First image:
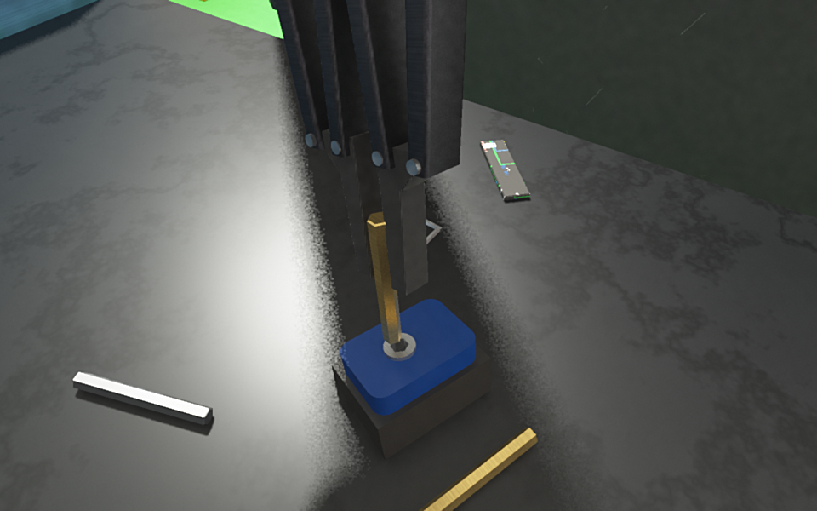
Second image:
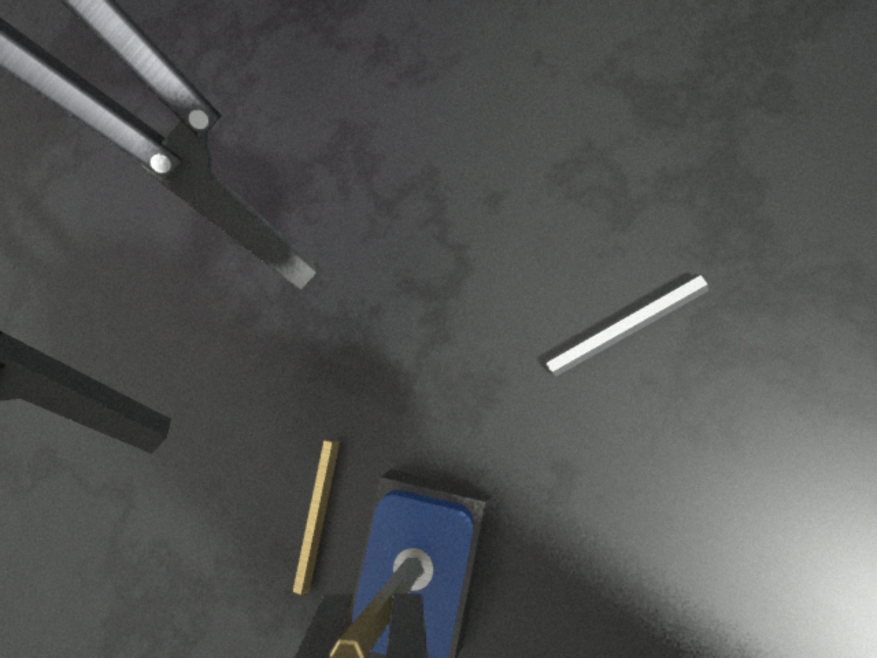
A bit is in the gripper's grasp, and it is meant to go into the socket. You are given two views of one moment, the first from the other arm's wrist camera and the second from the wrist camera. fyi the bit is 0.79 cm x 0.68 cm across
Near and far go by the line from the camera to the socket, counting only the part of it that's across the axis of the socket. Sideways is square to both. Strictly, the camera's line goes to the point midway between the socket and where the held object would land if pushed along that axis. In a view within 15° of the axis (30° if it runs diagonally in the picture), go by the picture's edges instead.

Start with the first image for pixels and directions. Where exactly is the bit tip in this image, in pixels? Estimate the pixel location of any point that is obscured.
(392, 337)

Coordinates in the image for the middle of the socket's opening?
(399, 345)

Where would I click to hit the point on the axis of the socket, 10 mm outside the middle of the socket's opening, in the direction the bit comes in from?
(396, 329)

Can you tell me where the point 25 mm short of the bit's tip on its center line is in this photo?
(387, 298)

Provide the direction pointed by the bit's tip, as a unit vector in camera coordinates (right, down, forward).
[0.05, 0.73, 0.68]

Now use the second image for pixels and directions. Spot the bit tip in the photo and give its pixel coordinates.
(412, 568)

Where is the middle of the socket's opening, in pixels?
(413, 569)

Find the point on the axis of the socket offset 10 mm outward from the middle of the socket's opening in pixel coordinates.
(409, 579)

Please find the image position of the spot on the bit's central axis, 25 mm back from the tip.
(393, 593)

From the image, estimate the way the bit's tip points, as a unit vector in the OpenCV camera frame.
[0.17, 0.16, 0.97]

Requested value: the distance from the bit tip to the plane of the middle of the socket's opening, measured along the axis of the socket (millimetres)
6.4 mm

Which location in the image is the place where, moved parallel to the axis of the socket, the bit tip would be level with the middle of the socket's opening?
(414, 562)

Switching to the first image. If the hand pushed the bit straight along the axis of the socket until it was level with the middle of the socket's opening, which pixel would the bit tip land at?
(394, 347)

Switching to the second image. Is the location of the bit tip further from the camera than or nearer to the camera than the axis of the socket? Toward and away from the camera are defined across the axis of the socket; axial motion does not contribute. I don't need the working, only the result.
nearer

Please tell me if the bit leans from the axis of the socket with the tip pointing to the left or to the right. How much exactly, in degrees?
right, 5°

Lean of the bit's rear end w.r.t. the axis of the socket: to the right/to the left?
left

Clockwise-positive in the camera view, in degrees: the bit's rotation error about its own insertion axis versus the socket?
-11°

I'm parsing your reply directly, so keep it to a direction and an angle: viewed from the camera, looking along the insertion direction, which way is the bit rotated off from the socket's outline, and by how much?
counterclockwise 11°
